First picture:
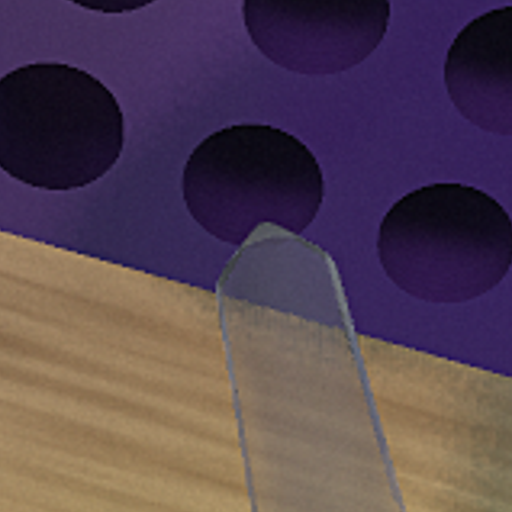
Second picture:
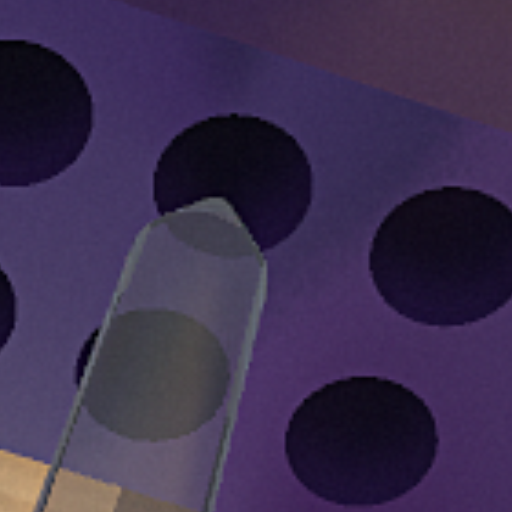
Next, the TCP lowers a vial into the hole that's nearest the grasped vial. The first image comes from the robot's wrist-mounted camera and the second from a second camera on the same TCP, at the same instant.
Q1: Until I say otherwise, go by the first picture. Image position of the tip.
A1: (266, 235)

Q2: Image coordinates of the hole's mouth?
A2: (252, 186)

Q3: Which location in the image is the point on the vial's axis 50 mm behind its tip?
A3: (325, 499)

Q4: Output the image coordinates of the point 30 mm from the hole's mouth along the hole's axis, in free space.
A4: (229, 325)

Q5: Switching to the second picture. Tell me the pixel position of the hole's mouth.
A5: (233, 186)

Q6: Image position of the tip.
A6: (215, 212)

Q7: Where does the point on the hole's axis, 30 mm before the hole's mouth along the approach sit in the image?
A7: (248, 333)

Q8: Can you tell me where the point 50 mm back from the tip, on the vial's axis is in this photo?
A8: (126, 505)

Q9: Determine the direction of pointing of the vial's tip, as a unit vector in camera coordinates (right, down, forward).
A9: [0.20, -0.36, 0.91]

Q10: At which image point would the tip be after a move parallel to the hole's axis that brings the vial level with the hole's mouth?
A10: (212, 173)

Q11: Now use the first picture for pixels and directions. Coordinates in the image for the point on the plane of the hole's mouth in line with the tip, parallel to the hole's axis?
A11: (271, 197)

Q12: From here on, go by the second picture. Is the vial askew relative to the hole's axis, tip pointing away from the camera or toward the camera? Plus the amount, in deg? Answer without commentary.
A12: 0 deg

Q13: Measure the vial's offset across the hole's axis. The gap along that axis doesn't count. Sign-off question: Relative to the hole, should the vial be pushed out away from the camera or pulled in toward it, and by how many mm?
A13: Out away from the camera, 1.8 mm

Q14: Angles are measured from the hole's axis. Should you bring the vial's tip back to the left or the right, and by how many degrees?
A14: The left, 11°

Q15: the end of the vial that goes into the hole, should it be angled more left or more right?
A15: left
